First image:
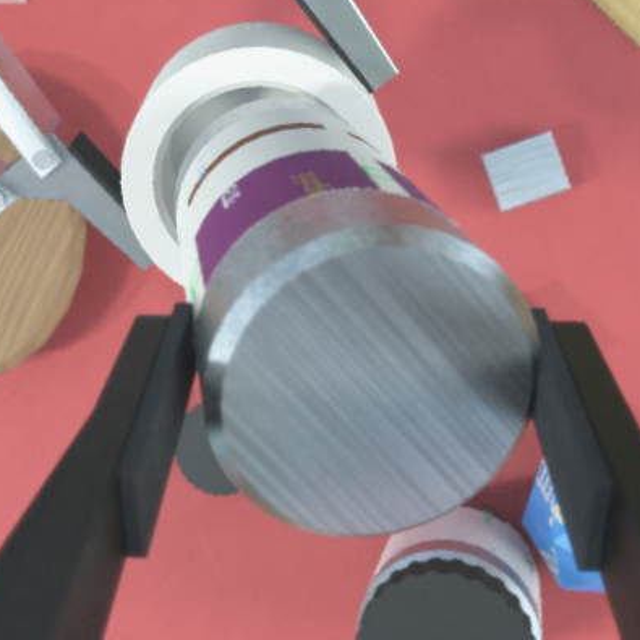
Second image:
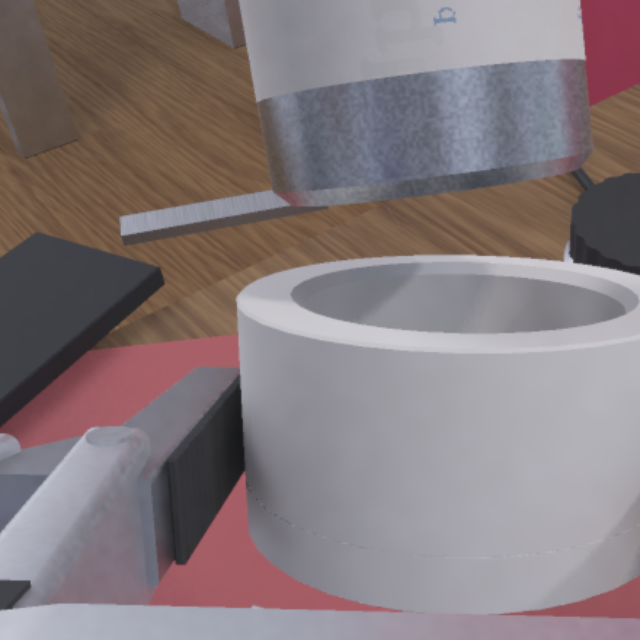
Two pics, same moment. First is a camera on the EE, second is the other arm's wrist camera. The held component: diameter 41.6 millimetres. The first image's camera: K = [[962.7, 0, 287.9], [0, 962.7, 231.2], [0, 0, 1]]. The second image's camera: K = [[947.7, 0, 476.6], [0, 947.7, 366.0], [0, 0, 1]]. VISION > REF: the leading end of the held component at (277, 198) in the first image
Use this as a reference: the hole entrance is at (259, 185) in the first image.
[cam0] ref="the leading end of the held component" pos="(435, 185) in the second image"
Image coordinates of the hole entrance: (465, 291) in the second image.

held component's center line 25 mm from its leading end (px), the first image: (297, 236)
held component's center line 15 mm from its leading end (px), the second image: (419, 66)
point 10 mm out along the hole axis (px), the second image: (466, 216)
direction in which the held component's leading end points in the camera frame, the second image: [0.12, 0.96, 0.24]
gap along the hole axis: 14 mm
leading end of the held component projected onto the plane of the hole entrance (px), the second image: (434, 289)
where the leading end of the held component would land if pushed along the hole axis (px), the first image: (276, 176)

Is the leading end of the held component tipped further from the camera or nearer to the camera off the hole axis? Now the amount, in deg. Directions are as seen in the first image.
4 deg further

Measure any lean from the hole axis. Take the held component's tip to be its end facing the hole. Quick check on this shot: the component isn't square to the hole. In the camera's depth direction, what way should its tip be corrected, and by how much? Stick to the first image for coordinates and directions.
Toward the camera, 4°

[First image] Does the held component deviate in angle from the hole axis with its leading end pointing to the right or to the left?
left

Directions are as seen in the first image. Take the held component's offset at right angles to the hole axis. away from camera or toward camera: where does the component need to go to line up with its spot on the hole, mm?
away from camera, 2 mm

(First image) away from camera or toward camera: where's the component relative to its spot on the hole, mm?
toward camera, 2 mm

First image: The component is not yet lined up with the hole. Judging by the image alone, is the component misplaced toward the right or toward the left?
Toward the right

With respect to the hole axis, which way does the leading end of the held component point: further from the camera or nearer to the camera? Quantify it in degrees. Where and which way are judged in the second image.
2 deg nearer

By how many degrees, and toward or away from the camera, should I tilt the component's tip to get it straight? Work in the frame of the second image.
2 degrees, away from the camera.
